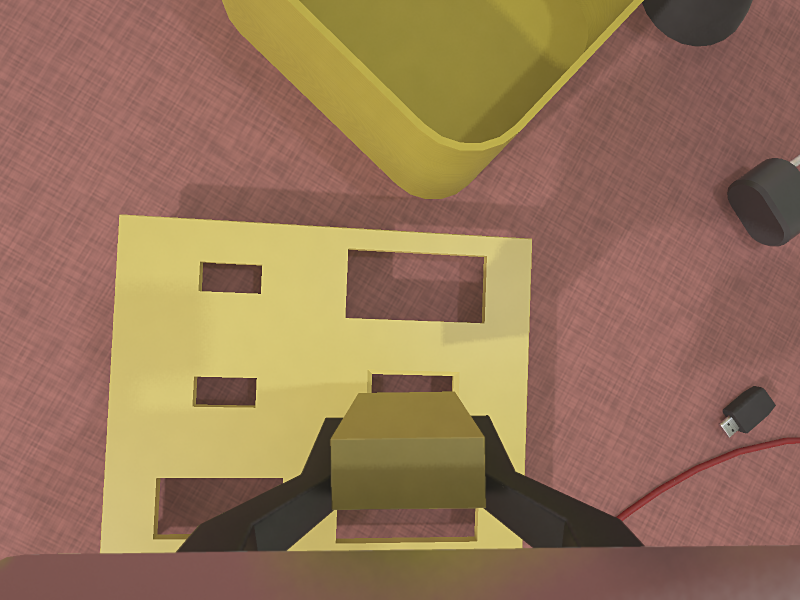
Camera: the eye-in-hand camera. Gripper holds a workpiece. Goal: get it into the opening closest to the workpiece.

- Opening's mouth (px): [413, 396]
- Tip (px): [406, 414]
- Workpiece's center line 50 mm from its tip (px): [407, 459]
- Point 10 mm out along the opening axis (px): [416, 400]
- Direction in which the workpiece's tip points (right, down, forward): [0.01, 0.03, 1.00]
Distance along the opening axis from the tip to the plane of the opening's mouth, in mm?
Unclear from nearly end-on: about 29 to 50 mm. A look from the side would help.
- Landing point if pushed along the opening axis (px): [395, 395]
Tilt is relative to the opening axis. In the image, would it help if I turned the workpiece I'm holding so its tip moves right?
No
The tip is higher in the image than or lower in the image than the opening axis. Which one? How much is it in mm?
Higher, 0.4 mm
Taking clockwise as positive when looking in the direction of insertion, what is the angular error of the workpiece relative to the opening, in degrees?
-3°
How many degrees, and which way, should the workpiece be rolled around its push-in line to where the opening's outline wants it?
3° clockwise.
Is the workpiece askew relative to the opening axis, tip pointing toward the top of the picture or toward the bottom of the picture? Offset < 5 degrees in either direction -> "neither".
neither
